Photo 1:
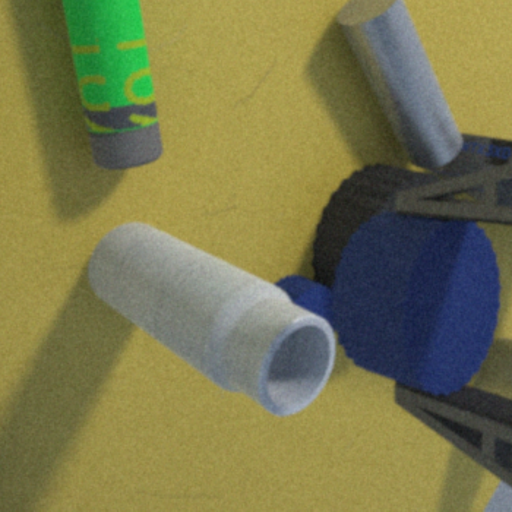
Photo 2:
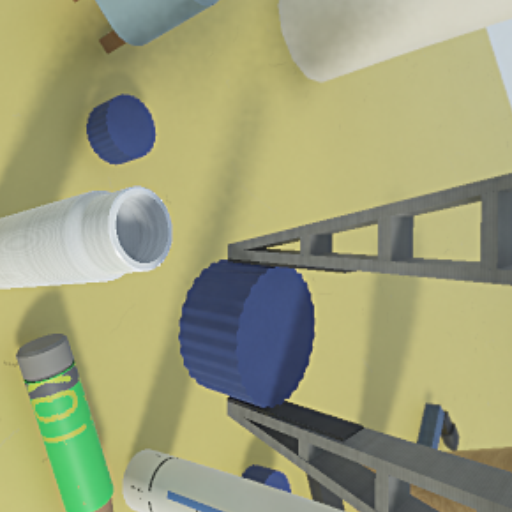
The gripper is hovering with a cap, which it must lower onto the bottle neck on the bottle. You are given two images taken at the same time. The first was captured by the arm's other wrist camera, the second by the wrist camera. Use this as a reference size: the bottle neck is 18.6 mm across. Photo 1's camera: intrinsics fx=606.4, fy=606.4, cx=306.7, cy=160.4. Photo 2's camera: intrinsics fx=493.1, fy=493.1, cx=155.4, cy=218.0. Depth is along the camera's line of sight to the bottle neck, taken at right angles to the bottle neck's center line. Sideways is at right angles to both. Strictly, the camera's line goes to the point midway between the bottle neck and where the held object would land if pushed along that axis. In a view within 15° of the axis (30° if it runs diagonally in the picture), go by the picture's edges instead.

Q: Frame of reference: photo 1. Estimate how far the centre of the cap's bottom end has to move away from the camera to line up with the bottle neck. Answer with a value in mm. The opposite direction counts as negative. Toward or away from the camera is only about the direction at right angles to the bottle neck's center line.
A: 11
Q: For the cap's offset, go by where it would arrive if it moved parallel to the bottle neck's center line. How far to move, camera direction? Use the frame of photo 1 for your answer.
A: 11 mm away from the camera.
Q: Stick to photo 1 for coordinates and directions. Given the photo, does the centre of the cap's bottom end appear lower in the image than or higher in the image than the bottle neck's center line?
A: Higher
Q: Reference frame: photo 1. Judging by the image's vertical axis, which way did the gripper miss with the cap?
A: Up
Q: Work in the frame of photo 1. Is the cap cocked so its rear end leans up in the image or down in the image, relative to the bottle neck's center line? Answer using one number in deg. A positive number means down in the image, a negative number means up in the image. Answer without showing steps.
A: -7
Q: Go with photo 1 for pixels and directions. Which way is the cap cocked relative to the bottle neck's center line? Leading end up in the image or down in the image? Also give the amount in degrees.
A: Down, 7°
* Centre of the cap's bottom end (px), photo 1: [386, 290]
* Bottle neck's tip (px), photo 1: [300, 366]
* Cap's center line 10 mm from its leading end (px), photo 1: [442, 302]
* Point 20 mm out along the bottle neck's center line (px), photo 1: [385, 417]
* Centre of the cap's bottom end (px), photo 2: [223, 323]
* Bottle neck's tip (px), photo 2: [143, 228]
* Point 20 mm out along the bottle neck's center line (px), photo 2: [213, 215]
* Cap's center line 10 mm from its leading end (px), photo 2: [268, 332]
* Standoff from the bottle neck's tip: 18 mm
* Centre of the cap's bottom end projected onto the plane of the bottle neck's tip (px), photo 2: [157, 321]
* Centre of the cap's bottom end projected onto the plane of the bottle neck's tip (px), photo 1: [306, 257]
